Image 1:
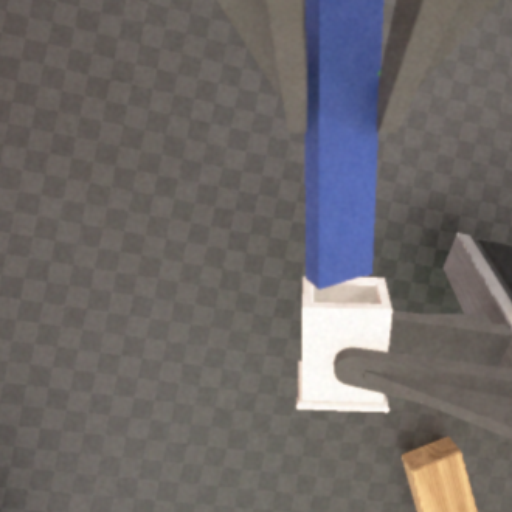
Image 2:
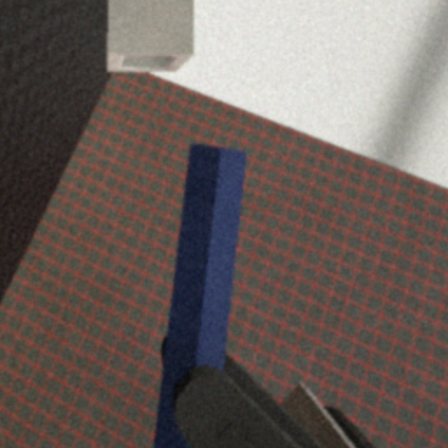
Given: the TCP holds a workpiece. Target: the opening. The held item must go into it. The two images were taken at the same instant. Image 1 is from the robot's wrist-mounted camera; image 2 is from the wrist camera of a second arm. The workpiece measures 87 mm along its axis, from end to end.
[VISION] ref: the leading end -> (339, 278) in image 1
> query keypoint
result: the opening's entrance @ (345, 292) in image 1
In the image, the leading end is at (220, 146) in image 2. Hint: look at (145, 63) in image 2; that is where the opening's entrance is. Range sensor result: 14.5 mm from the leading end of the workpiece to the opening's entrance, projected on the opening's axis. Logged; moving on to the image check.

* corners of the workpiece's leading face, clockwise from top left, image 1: (308, 281), (357, 267), (369, 275), (319, 290)
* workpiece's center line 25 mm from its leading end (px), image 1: (341, 175)
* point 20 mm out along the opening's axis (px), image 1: (348, 228)
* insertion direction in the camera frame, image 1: [0.01, 0.91, 0.40]
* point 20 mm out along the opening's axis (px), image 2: (144, 176)
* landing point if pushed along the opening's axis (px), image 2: (219, 67)
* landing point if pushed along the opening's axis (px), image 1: (337, 327)

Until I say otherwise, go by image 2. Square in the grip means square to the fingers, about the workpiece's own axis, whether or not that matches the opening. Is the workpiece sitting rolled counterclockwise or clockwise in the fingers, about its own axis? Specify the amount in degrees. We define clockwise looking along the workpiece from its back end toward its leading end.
31 degrees counterclockwise

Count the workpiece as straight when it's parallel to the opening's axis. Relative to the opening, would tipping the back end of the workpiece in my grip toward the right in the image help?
Yes

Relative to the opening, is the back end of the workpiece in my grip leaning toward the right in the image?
No

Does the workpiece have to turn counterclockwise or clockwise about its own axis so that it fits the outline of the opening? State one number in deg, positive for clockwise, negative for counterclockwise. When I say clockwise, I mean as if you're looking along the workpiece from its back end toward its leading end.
+31

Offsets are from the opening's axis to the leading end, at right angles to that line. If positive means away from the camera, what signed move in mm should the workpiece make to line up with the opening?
-4.7 mm

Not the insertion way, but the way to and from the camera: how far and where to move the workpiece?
4.7 mm closer to the camera
